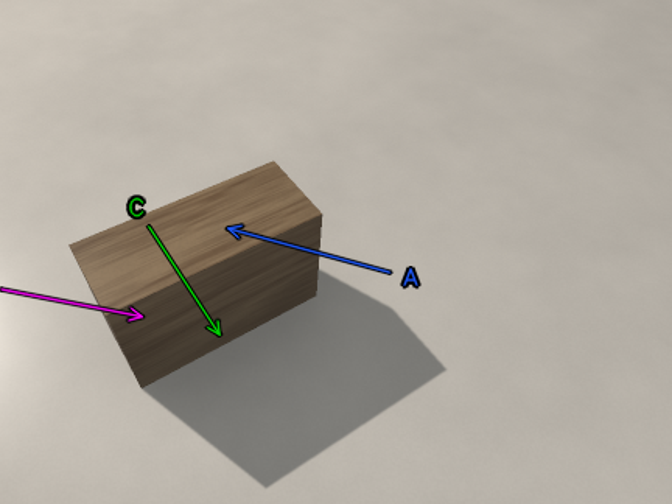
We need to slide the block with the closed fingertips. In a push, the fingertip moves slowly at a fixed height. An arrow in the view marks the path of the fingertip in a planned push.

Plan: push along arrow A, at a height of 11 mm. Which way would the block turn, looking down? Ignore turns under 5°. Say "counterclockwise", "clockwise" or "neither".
counterclockwise
